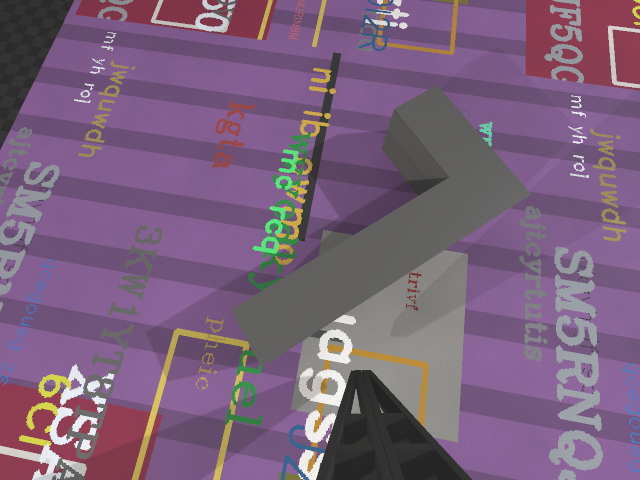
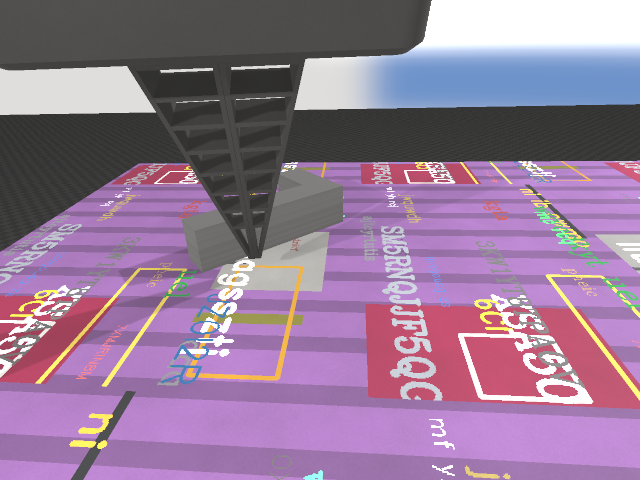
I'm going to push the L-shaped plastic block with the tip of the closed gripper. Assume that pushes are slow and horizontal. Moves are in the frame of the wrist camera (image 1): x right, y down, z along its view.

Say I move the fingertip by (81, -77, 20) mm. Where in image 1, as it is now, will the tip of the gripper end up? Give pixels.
(542, 180)

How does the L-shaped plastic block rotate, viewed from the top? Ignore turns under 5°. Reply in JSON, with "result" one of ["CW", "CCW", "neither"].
{"result": "neither"}

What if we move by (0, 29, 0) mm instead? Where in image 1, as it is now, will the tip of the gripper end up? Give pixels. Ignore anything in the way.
(361, 456)
